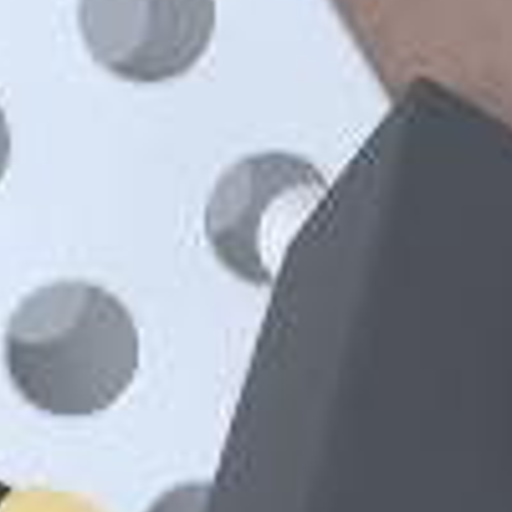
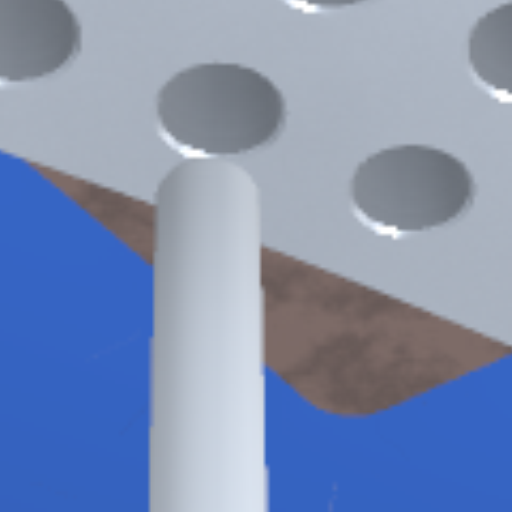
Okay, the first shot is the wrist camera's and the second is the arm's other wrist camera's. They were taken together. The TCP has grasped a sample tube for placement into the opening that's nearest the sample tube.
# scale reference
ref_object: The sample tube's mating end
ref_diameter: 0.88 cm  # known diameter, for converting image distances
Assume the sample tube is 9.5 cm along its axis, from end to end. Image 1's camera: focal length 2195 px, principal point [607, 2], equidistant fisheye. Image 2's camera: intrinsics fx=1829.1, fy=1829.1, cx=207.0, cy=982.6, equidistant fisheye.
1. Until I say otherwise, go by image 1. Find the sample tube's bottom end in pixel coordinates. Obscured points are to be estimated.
[310, 237]
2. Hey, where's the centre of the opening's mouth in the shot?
[276, 220]
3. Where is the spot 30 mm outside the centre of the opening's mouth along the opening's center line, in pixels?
[356, 259]
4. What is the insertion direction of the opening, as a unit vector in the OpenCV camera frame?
[-0.33, 0.01, 0.94]
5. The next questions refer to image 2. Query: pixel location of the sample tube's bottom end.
[207, 190]
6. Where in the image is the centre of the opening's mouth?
[219, 113]
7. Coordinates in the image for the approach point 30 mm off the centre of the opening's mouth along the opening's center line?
[211, 352]
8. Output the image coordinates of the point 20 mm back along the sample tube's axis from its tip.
[207, 357]
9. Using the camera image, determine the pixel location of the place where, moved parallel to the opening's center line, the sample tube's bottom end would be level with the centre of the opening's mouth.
[210, 113]
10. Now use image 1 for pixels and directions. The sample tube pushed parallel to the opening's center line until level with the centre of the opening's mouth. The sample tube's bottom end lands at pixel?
[284, 225]
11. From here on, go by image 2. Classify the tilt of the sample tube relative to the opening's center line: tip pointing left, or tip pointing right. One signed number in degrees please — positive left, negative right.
1
